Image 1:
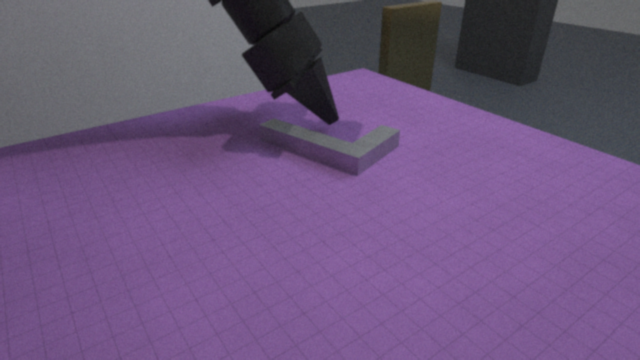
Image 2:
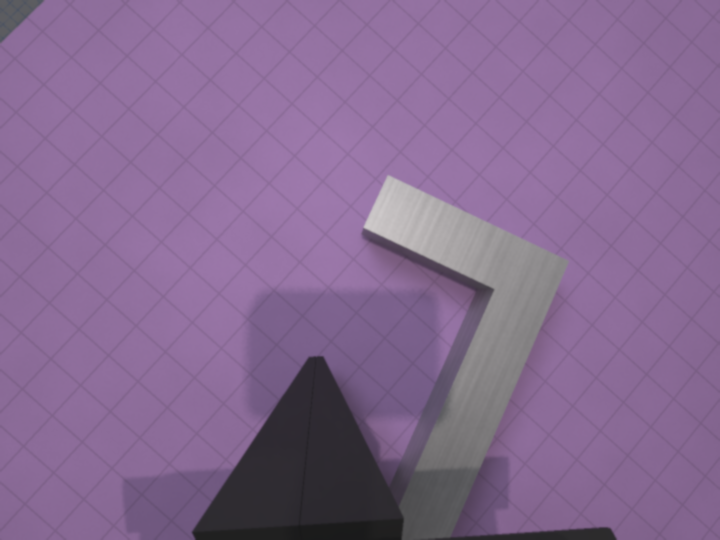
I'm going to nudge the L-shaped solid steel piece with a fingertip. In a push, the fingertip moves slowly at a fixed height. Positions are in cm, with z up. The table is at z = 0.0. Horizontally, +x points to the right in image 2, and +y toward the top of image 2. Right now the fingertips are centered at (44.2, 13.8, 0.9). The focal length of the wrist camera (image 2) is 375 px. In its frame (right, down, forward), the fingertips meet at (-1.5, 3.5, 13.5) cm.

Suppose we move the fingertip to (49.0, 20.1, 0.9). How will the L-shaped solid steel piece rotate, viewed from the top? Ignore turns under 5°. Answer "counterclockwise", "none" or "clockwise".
clockwise

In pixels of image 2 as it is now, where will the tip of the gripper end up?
(446, 196)

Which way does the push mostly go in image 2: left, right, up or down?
up
